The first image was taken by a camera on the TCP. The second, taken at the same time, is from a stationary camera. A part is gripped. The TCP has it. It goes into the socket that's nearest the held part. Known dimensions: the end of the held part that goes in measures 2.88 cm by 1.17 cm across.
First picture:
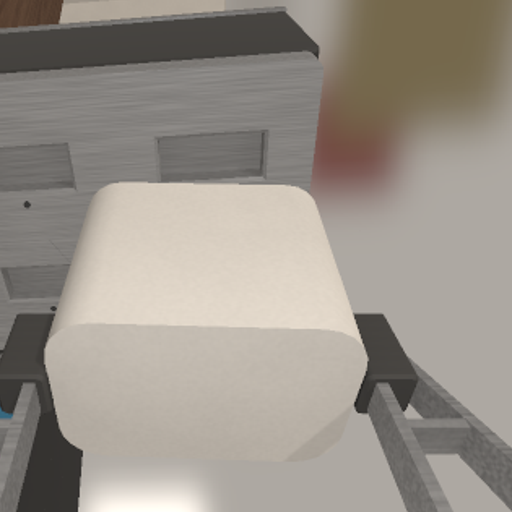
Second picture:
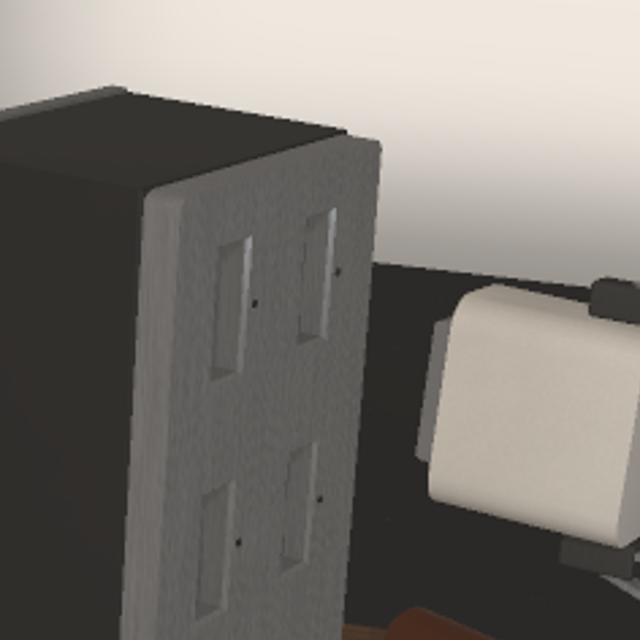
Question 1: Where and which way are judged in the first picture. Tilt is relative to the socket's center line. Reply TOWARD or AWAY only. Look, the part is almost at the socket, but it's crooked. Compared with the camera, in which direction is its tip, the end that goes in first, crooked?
TOWARD

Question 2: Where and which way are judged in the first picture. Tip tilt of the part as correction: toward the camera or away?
As correction, the tip should be tilted 2° away from the camera.

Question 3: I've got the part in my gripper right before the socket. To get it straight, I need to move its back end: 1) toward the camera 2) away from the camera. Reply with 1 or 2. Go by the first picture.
1

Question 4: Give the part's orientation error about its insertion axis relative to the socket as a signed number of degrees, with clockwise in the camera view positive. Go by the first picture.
4°

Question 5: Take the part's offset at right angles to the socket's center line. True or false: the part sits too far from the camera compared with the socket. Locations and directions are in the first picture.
False

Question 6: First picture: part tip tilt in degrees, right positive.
2

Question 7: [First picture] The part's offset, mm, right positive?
-4 mm

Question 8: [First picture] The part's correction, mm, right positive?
4 mm

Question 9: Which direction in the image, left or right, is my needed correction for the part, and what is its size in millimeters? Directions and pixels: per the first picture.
Right, 4 mm
